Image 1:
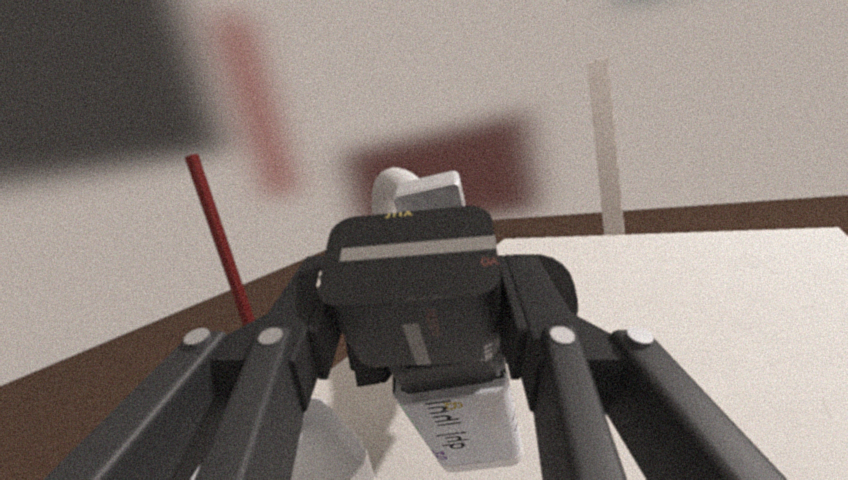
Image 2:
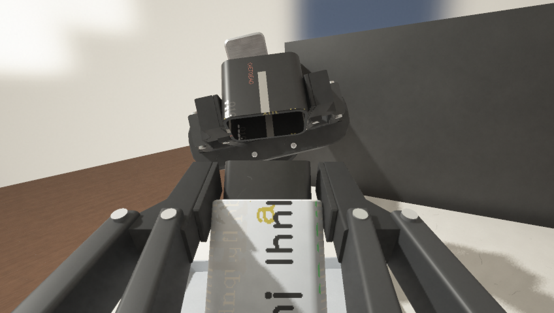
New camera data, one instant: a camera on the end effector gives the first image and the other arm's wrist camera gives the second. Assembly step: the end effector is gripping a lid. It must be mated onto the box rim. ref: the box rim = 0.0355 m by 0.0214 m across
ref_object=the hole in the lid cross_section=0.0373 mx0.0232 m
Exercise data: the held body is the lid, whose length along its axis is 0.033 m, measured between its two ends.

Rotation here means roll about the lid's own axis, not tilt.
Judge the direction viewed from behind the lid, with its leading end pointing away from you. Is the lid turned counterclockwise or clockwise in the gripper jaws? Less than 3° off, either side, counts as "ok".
ok
